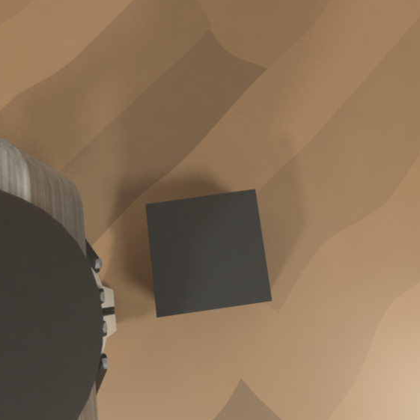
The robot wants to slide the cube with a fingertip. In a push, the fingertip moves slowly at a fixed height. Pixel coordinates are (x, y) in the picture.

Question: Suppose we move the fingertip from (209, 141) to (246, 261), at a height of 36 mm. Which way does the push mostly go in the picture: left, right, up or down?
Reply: down

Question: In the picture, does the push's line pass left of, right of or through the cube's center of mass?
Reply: Right of it

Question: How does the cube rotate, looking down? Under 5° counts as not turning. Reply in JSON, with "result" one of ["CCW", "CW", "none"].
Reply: {"result": "CW"}
